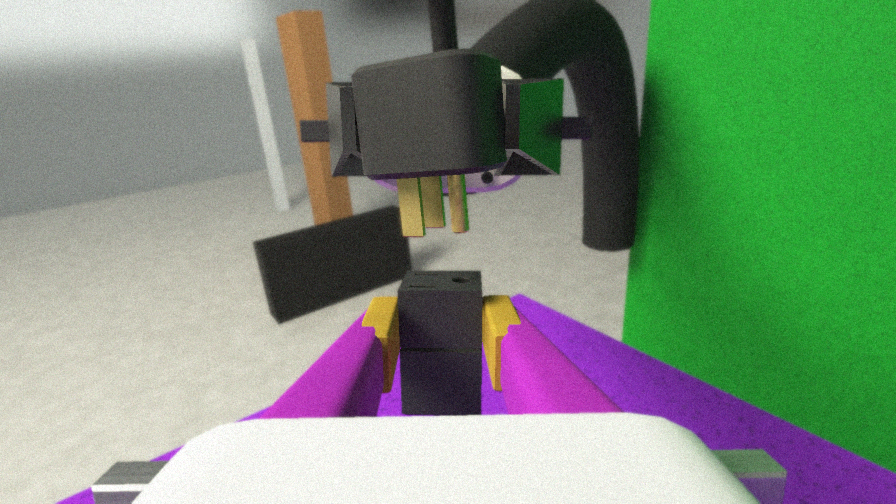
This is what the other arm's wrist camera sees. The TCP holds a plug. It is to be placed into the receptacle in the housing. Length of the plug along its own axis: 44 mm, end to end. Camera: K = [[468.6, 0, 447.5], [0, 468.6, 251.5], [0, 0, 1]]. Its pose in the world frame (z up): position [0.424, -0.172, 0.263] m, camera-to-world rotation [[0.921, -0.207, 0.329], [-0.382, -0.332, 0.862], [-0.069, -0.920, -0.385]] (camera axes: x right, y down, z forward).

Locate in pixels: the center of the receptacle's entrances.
[442, 279]
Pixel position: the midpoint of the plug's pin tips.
[441, 232]
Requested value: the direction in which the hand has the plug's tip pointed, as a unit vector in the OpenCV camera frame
[0.09, 0.97, 0.23]
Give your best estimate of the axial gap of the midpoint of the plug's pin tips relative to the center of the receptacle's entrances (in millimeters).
15.9 mm
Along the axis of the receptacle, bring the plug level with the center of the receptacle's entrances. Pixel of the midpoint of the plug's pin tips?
[442, 286]
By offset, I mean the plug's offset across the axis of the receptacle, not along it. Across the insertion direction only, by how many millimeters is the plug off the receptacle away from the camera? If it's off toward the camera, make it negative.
-7.0 mm
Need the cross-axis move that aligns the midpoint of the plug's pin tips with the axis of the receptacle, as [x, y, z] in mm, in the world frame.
[2.4, 6.5, -1.2]
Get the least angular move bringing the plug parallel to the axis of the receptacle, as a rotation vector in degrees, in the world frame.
[2, 4, -1]
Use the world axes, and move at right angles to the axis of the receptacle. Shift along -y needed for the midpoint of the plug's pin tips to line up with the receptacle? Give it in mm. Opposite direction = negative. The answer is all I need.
-6.5
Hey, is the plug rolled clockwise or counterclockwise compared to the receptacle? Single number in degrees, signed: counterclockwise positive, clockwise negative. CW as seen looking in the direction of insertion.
-22
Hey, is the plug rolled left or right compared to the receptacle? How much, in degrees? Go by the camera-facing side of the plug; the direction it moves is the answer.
Left, 22°
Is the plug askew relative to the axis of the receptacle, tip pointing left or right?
Right
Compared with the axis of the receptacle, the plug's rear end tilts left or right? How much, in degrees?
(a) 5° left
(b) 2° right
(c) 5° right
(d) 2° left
a
